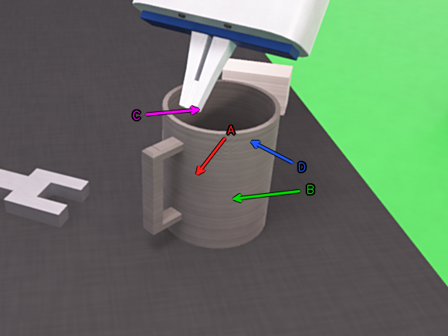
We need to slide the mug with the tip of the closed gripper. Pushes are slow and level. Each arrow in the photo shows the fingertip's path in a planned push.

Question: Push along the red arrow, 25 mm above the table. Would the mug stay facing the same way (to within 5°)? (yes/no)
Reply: no
